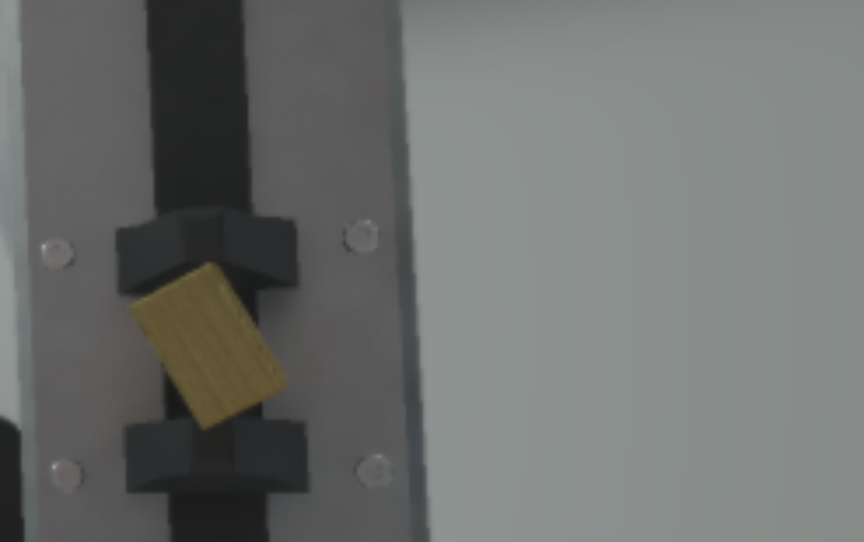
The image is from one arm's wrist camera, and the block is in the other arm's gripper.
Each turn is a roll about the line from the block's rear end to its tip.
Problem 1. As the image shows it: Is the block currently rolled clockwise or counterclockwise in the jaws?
Counterclockwise
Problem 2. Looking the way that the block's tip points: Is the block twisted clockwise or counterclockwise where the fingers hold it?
Clockwise
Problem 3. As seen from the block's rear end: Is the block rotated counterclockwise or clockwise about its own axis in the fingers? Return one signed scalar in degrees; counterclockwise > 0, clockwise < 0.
-27
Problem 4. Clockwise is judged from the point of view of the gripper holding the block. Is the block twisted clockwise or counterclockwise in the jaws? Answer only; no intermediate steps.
Clockwise
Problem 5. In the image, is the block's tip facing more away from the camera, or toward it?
Toward
